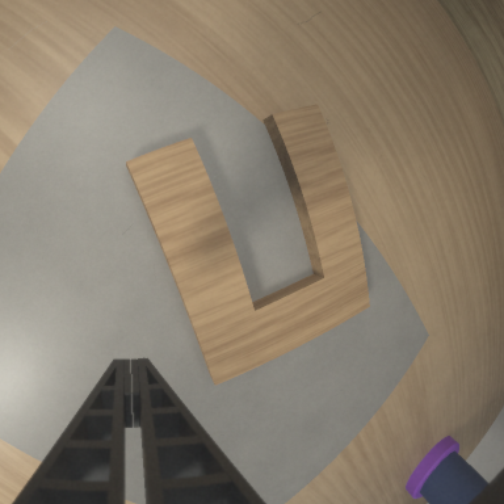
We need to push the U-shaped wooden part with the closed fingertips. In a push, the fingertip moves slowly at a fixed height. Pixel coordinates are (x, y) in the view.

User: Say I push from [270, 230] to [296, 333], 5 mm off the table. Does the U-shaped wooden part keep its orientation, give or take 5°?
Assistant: Yes
